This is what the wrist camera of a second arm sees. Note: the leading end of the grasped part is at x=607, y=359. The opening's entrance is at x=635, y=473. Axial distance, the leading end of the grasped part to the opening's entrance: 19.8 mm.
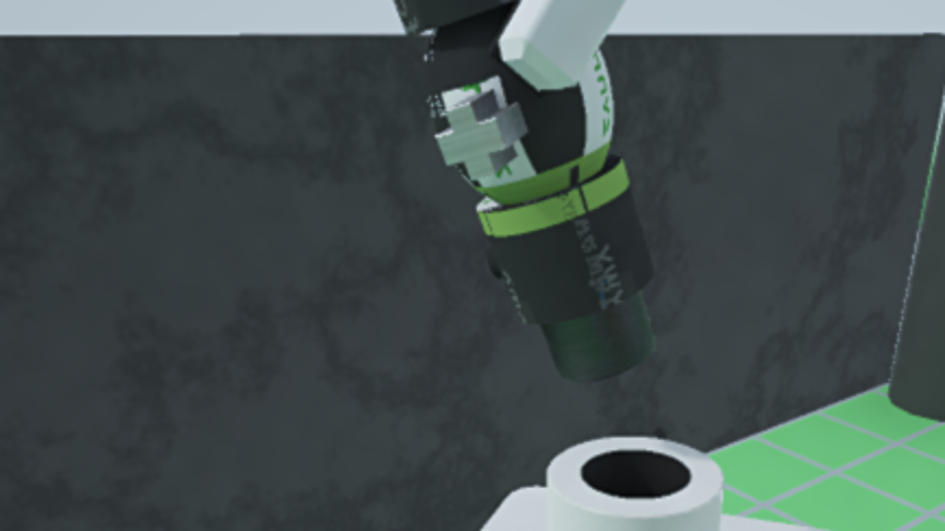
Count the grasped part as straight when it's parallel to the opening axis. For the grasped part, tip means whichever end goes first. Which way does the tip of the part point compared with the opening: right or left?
Right
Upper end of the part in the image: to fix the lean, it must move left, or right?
right
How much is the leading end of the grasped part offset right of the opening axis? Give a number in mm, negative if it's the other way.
-6.6
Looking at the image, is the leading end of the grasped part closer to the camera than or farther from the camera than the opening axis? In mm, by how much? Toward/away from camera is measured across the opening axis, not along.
farther, 12.1 mm
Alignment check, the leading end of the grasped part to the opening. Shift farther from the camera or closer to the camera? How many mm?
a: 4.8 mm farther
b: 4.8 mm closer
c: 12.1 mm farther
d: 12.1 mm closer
d
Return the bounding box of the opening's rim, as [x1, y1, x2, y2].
[580, 449, 691, 499]
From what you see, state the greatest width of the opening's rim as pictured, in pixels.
112 px
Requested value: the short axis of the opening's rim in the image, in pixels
50 px
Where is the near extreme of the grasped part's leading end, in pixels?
x=606, y=378
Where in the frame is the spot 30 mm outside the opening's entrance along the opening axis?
x=642, y=330
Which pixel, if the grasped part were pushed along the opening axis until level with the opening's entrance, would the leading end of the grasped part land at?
x=605, y=446
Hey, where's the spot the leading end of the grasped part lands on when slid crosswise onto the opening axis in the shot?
x=639, y=382
